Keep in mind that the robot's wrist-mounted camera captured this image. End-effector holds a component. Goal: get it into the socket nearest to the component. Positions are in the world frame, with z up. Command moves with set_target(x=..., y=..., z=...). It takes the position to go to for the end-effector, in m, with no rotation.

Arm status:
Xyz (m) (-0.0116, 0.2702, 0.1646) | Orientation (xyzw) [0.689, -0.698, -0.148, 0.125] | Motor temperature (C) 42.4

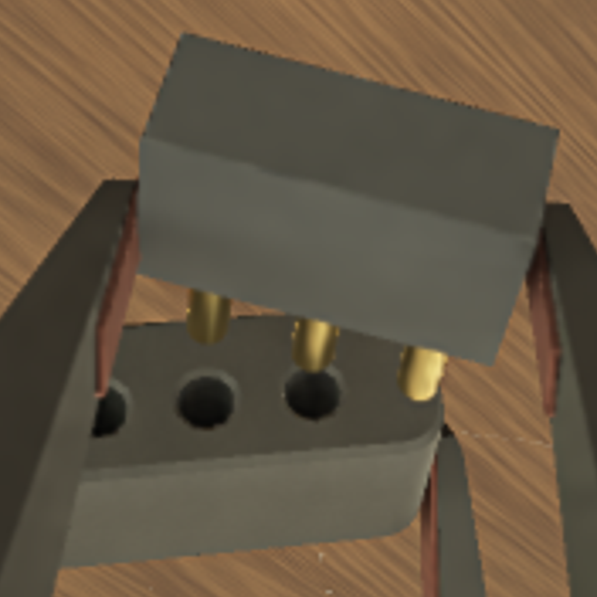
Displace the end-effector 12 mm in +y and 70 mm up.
set_target(x=-0.0116, y=0.2822, z=0.2346)
